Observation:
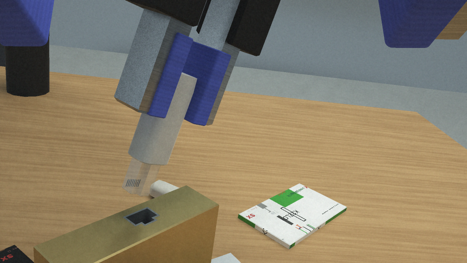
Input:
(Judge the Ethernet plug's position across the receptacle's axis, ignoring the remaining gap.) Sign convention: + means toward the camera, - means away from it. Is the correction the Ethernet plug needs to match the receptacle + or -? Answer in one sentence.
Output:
The correction is +.

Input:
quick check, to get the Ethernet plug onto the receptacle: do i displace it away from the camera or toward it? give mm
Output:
toward the camera, 2 mm

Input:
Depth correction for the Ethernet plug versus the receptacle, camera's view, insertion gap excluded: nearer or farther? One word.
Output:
nearer

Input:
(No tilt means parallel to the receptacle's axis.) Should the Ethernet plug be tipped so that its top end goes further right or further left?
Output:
left

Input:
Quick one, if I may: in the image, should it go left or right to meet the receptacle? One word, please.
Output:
right

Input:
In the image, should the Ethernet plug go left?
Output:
No

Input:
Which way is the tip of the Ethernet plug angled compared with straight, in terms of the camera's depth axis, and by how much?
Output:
Toward the camera, 11°

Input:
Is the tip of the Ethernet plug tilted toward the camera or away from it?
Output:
toward

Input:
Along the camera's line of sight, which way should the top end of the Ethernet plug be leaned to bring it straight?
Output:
Toward the camera
